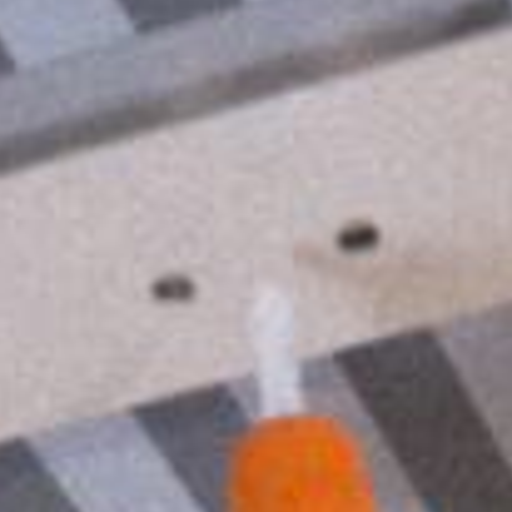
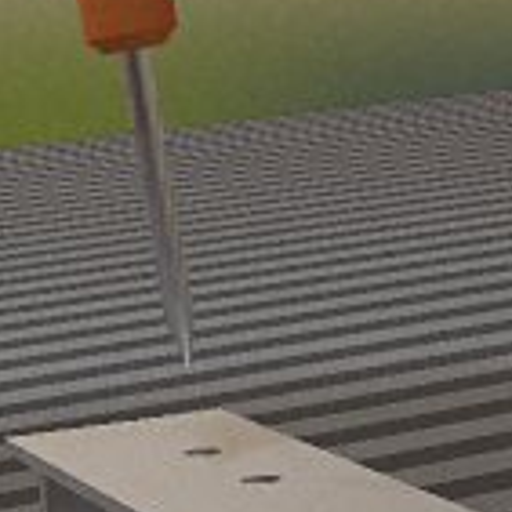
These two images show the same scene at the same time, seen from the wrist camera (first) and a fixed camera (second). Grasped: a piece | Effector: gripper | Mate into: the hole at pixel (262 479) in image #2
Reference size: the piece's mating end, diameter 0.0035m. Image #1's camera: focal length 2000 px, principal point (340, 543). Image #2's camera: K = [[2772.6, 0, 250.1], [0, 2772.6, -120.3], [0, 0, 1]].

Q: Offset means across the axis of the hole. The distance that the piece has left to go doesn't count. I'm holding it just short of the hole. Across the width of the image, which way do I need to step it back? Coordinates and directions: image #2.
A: To the right.
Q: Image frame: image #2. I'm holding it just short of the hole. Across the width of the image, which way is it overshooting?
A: To the left.
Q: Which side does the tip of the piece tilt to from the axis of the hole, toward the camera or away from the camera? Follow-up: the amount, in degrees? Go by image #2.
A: Toward, 3.0°
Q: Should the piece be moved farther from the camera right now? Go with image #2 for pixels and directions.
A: No
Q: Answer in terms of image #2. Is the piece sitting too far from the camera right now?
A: Yes
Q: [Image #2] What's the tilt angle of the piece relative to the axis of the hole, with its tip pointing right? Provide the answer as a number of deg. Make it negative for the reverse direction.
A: +5.9
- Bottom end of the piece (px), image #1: (264, 284)
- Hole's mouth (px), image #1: (173, 290)
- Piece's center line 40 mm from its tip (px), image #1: (295, 479)
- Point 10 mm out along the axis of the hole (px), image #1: (170, 338)
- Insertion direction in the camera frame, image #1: [-0.04, -0.59, 0.81]
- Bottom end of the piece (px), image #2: (188, 365)
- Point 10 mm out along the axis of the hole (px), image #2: (255, 390)
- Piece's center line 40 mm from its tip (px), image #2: (129, 26)
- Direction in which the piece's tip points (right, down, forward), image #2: [0.17, 0.98, -0.07]
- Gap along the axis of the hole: 11.9 mm
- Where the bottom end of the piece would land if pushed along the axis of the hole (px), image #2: (195, 468)
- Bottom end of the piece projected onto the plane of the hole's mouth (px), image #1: (263, 228)
